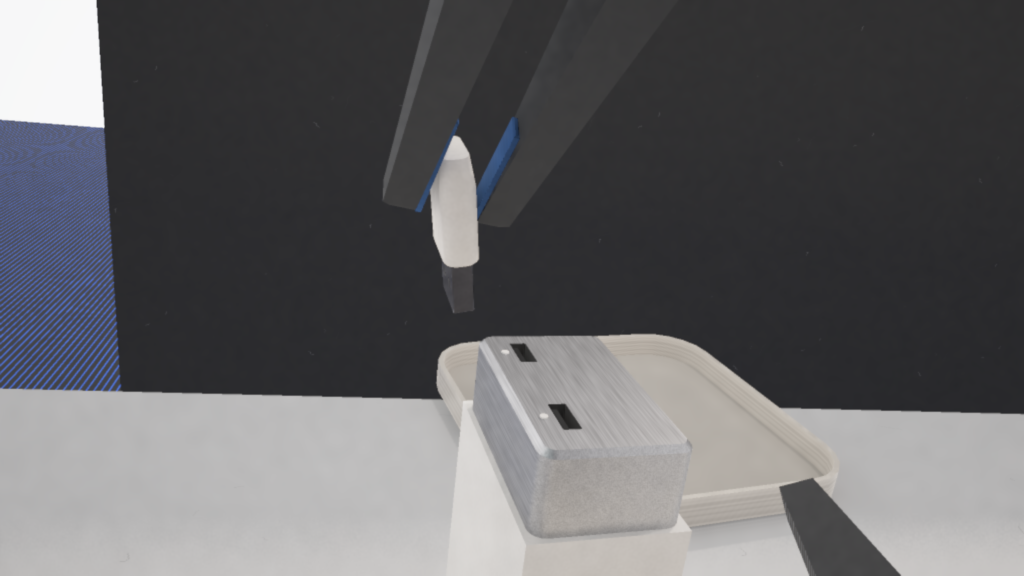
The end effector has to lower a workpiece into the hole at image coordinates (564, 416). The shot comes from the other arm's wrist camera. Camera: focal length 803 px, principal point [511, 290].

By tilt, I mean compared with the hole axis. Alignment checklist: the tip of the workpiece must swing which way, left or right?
left
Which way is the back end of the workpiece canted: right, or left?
It's canted left.
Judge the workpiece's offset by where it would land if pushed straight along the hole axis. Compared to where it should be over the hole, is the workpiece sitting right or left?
left
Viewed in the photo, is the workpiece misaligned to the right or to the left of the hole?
Left
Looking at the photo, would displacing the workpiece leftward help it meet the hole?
No
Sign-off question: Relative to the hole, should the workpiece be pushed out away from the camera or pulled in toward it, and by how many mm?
Out away from the camera, 7.8 mm
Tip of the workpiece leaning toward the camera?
No
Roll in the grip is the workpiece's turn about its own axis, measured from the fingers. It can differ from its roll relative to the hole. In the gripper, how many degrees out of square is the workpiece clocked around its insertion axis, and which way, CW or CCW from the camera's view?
3° CCW
